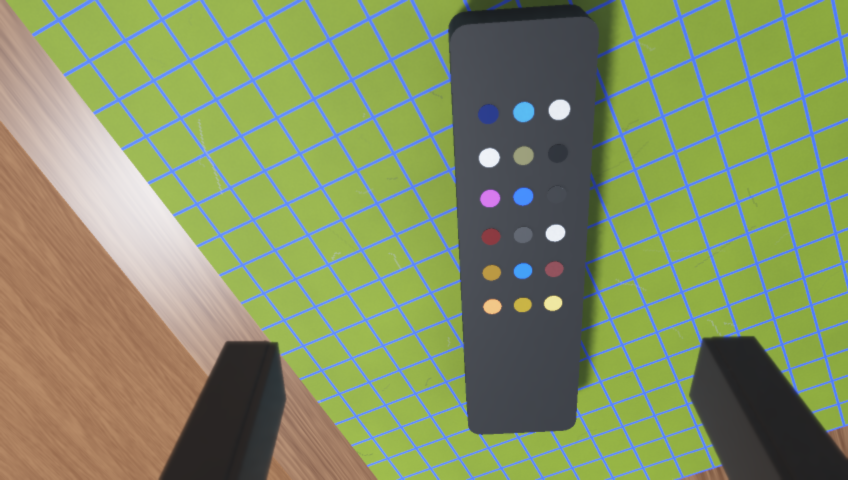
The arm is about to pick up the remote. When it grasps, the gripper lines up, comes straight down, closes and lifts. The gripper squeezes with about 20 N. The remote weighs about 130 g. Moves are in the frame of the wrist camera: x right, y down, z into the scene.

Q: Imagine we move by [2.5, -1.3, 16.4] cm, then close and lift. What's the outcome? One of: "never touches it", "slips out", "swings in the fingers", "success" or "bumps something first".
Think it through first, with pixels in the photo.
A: Open fingertips: [425, 263] and [597, 261]
Their height above the table: 0.5 cm
Way in: clear.
The fingers overlap it by 1.4 cm from their tips.
Width at the pads: 4.7 cm
Once gripped, the pads press on it head-on.
Weight: about 130 g
Center of mass: [519, 249], 0.8 cm horizontally from the middle of where it's gripped
The pads can hold that.
Answer: success
